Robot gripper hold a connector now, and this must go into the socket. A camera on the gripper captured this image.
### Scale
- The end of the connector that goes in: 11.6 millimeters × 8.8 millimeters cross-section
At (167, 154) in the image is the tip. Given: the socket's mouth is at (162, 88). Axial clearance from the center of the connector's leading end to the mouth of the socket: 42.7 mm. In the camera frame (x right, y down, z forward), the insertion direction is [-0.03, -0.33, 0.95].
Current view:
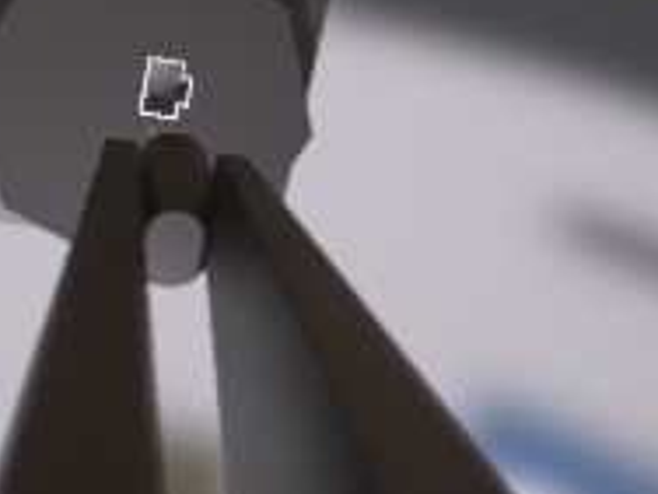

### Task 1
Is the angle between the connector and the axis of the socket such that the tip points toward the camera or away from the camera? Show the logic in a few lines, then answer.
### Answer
If it were straight, the connector would be seen about 20° from end-on
It's seen about 17° from end-on
Its tail end leans 20 - 17 = 3° toward the camera, so its tip points away from the camera
Final answer: Away
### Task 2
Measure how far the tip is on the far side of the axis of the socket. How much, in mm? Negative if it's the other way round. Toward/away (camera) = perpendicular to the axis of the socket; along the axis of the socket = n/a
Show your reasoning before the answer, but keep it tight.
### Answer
Tip at (167, 154), socket at (162, 88)
Gap along the axis ≈ 42.7 mm
Pushed straight in, it lands at (161, 89)
Its miss has a component of 0.8 px away from the camera
Scale that way ≈ 4.3 px/mm
Offset = 0.8 / 4.3 = 0.2 mm
Final answer: 0.2
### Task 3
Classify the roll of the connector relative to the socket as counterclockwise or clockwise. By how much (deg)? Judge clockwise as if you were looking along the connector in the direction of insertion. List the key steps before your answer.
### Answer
Across its tip, its midline runs from (142, 150) to (192, 158)
Matched to the socket, that would run from (142, 150) to (192, 158)
So it's rolled about 0°
Final answer: 0°
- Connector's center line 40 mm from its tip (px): (172, 247)
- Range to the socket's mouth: 18.2 cm
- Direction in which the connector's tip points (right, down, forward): [-0.01, -0.28, 0.96]
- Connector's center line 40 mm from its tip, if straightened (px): (178, 261)
